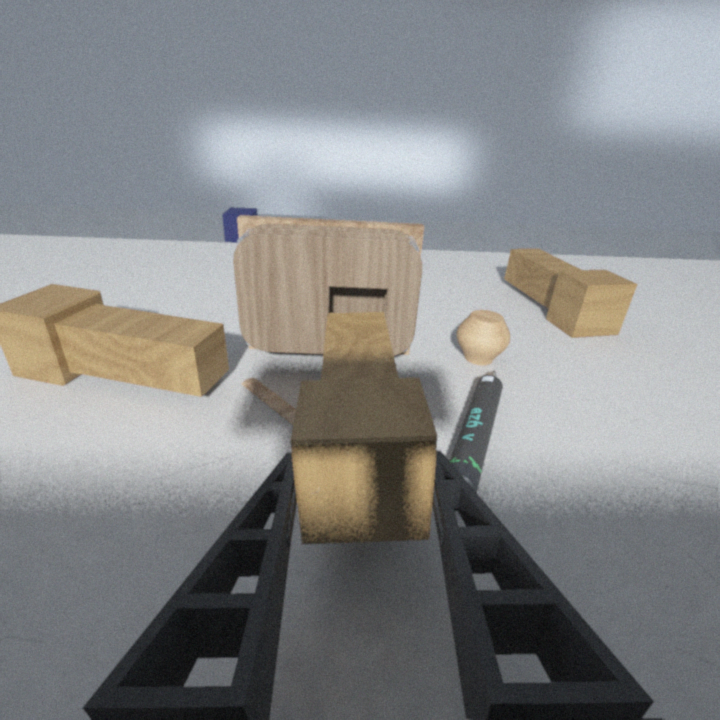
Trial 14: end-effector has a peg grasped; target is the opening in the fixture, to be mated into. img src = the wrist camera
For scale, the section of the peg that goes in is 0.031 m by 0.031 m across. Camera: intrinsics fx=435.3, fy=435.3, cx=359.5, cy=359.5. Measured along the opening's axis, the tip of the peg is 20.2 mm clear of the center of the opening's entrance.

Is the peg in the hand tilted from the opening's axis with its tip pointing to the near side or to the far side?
far side

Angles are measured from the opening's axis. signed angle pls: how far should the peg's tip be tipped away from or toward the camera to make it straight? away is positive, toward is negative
-2.9°

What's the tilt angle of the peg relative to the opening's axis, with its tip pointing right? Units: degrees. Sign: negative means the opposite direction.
-1.5

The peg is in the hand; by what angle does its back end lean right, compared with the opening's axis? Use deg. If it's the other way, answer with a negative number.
1.5

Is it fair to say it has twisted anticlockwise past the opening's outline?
Yes

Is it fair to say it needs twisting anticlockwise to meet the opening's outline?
No

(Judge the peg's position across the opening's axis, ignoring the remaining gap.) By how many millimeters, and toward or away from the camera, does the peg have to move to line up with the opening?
5.4 mm toward the camera.

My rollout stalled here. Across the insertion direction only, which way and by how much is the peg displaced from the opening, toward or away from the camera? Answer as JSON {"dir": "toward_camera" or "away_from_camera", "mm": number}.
{"dir": "away_from_camera", "mm": 5.4}
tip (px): (356, 338)
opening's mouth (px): (357, 315)
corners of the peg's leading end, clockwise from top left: (327, 313), (383, 311), (383, 361), (330, 363)
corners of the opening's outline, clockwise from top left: (328, 287), (387, 289), (383, 341), (328, 339)
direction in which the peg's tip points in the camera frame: [-0.03, -0.45, 0.89]
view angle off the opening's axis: 23.6 degrees
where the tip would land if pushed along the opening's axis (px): (356, 323)
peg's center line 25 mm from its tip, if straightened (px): (356, 360)
